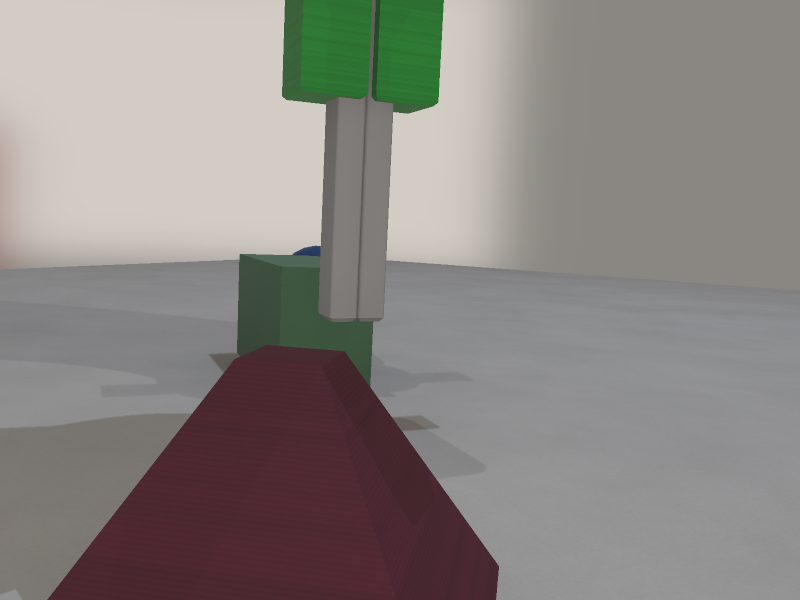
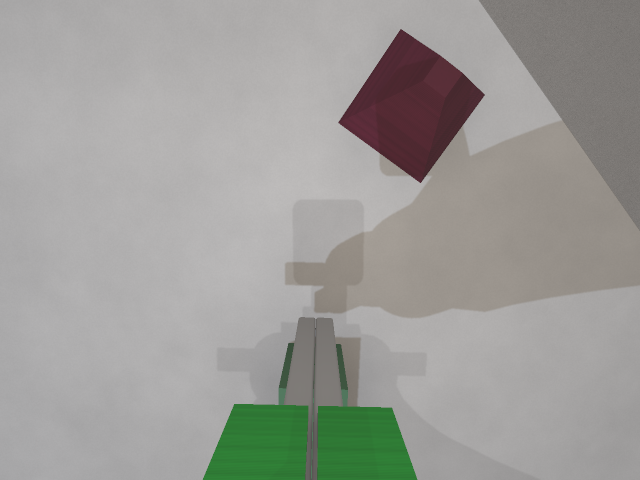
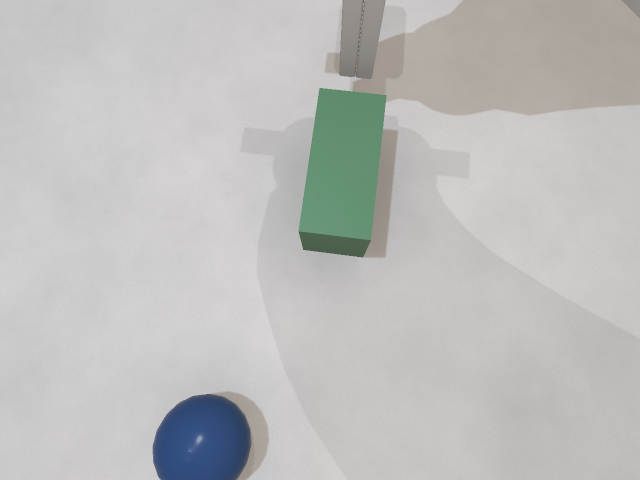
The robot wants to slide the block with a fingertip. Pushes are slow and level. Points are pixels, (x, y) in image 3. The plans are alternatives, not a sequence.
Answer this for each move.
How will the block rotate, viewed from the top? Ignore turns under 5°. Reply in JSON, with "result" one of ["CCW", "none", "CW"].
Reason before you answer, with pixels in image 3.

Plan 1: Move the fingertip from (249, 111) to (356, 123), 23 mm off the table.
Center of mass: (342, 177)
Looking along the push, its line passes 25 mm left of the center of mass.
Pushing on the left turns it clockwise.
Answer: {"result": "CW"}

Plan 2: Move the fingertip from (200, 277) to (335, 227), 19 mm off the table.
Center of mass: (342, 177)
Looking along the push, its line passes 21 mm right of the center of mass.
Pushing on the right turns it counterclockwise.
Answer: {"result": "CCW"}

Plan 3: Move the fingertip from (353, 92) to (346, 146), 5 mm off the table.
Center of mass: (342, 177)
The line of the push goes through the center of mass.
That leaves almost no lever to turn it.
Answer: {"result": "none"}

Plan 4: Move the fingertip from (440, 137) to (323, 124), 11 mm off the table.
Center of mass: (342, 177)
Looking along the push, its line passes 29 mm right of the center of mass.
Pushing on the right turns it counterclockwise.
Answer: {"result": "CCW"}

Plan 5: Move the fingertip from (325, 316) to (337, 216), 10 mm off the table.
Center of mass: (342, 177)
The line of the push goes through the center of mass.
That leaves almost no lever to turn it.
Answer: {"result": "none"}

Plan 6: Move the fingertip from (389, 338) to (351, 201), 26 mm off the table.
Center of mass: (342, 177)
The line of the push goes through the center of mass.
That leaves almost no lever to turn it.
Answer: {"result": "none"}
